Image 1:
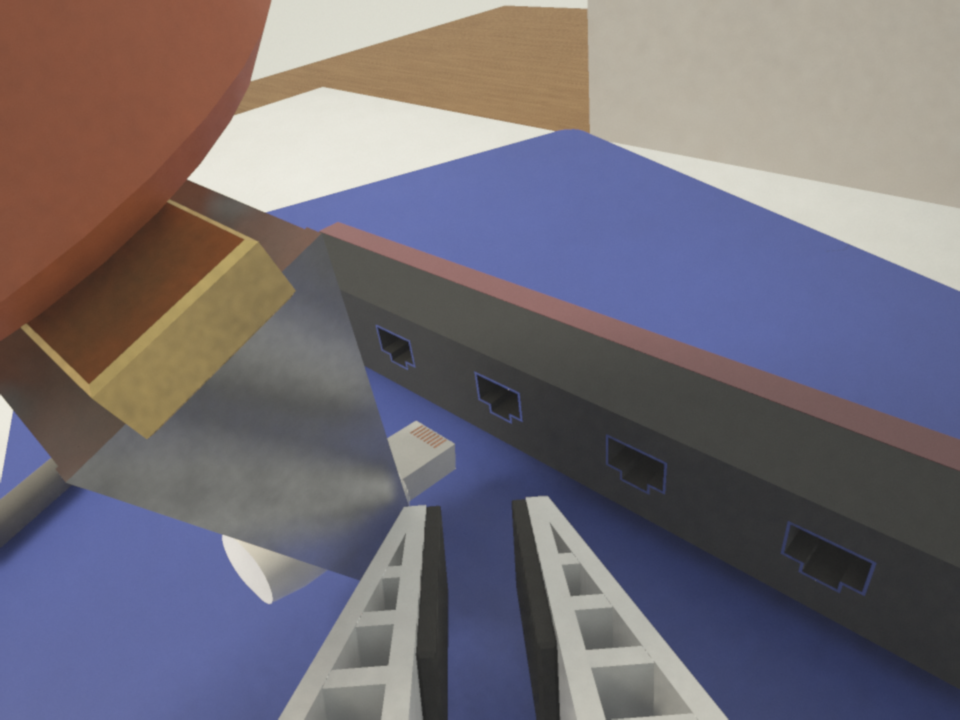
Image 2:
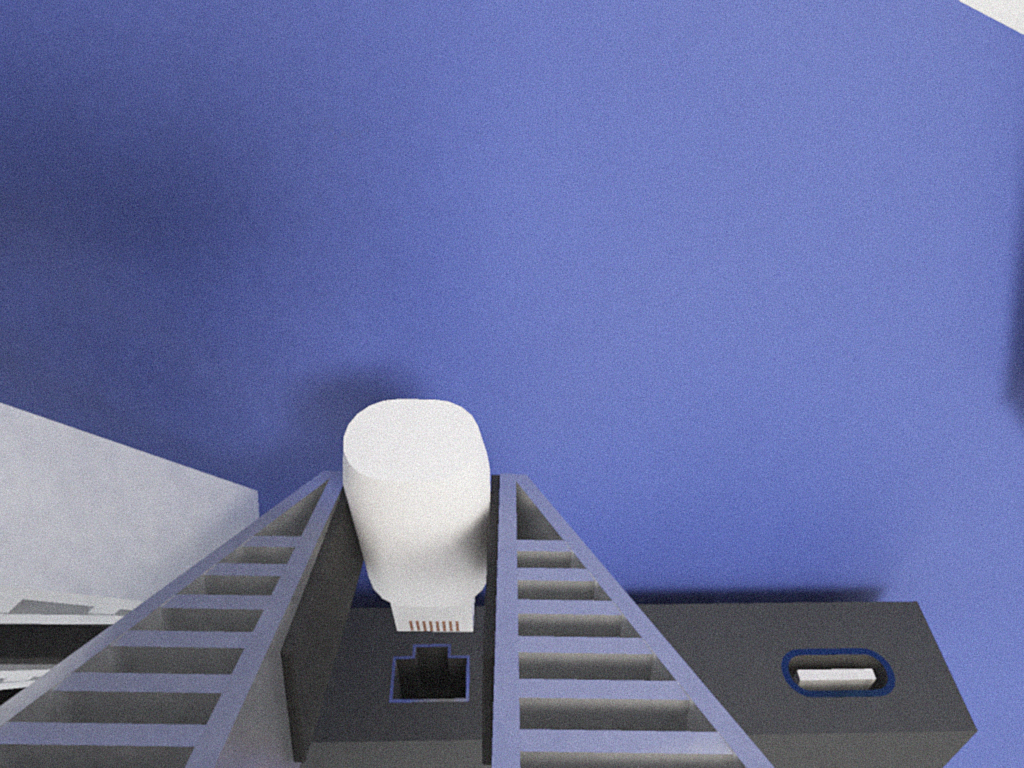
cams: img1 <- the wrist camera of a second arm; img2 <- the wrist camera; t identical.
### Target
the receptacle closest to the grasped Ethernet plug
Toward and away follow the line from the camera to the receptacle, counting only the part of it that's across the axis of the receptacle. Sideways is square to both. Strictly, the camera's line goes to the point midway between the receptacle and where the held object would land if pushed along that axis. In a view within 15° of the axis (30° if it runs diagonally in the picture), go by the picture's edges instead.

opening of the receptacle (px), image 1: [498, 396]
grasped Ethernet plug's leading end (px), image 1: [436, 443]
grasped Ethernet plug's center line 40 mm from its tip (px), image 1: [272, 551]
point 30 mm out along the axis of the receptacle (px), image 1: [397, 475]
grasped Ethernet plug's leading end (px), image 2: [436, 611]
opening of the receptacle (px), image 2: [430, 678]
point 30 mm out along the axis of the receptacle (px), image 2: [419, 577]
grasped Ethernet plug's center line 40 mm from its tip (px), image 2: [415, 464]
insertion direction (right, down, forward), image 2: [-0.02, 0.74, 0.67]
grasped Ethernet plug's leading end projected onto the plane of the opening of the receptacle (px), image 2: [441, 668]
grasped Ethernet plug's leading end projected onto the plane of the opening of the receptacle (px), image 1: [493, 399]

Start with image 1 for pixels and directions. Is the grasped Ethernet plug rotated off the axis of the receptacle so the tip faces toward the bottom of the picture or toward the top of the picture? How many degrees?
down, 4°

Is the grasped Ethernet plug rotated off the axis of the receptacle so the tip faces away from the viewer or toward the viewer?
away

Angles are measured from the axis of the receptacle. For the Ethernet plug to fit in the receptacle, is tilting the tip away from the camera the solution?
No

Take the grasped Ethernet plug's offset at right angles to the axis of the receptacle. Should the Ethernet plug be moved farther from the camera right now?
No

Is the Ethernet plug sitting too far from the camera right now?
Yes

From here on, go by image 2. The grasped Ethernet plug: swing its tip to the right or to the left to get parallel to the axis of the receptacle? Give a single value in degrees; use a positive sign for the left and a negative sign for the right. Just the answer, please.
2
